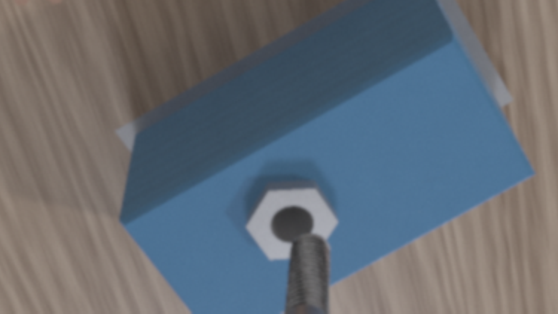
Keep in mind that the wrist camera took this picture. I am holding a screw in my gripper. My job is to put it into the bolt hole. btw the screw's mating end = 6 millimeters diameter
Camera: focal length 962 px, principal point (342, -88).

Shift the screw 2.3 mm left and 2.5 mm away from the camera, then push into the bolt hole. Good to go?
No. Swing the screw's tail end 6 degrees right and 5 degrees away from the camera, pivoting on its tip. Then make that move, and guide it straight in.
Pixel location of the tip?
(310, 250)
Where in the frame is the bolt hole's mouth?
(292, 224)
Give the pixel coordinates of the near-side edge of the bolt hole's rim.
(290, 205)
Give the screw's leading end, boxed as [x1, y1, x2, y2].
[290, 232, 330, 267]
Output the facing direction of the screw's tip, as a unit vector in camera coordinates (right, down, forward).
[0.00, -0.24, 0.97]
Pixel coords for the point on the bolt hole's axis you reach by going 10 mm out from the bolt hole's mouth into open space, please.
(296, 266)
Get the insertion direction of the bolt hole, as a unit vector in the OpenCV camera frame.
[-0.10, -0.30, 0.95]
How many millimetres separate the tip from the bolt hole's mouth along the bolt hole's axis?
10.1 mm
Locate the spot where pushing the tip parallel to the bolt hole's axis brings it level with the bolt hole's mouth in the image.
(305, 208)
